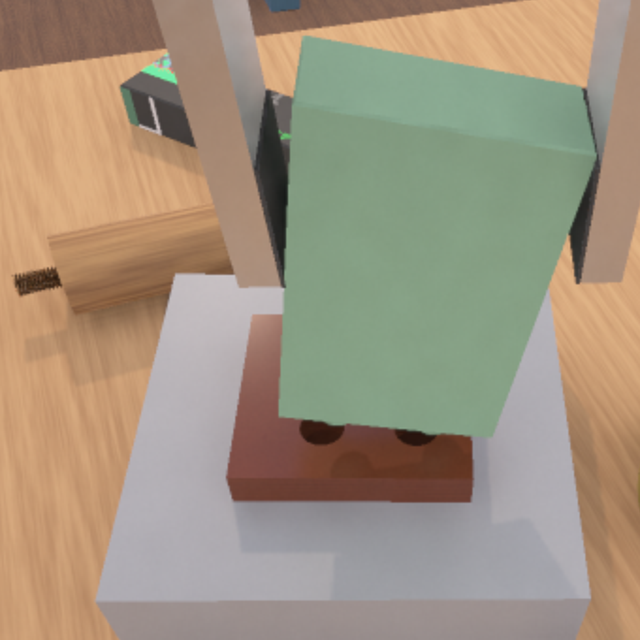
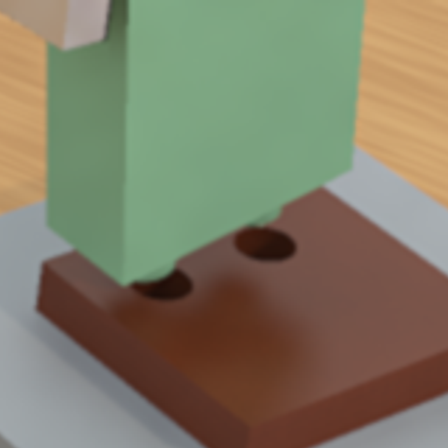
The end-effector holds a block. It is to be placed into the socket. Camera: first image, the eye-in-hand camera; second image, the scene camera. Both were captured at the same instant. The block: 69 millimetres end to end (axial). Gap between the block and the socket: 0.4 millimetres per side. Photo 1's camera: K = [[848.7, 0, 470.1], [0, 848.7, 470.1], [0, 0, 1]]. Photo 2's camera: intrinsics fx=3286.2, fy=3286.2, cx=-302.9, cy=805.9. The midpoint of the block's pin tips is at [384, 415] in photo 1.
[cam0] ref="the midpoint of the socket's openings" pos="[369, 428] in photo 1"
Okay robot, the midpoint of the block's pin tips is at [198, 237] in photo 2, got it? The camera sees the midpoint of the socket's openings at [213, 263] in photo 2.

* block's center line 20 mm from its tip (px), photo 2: [202, 119]
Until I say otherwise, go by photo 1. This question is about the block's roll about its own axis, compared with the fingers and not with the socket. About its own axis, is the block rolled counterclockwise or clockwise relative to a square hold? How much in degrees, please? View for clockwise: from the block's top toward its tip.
0 degrees
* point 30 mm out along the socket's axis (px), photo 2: [246, 75]
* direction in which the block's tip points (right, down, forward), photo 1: [-0.21, 0.58, 0.79]
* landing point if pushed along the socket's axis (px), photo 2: [193, 266]
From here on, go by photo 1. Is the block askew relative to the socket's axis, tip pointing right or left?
left
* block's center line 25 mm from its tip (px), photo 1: [402, 326]
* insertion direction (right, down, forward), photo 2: [-0.04, 0.73, 0.68]
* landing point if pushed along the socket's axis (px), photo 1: [384, 430]
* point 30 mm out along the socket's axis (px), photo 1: [363, 321]
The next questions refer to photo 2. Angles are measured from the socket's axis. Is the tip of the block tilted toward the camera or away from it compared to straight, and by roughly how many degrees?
Away from the camera, 6°
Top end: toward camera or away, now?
toward
